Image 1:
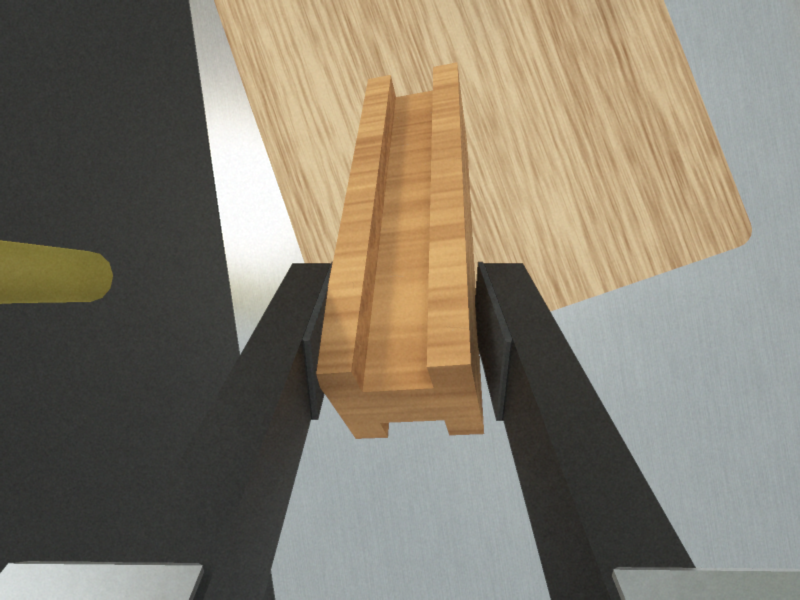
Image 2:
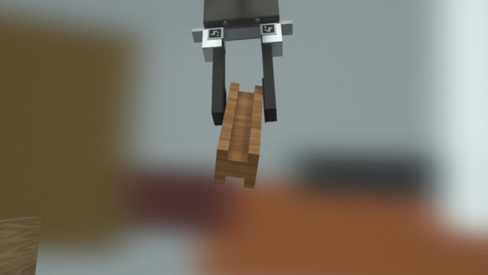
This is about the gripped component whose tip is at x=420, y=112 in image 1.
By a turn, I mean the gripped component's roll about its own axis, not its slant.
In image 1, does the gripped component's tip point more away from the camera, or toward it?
Away

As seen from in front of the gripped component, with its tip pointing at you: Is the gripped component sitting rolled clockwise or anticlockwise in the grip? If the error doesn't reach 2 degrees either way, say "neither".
Clockwise

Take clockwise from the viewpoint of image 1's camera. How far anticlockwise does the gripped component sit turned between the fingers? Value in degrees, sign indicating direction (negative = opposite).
12
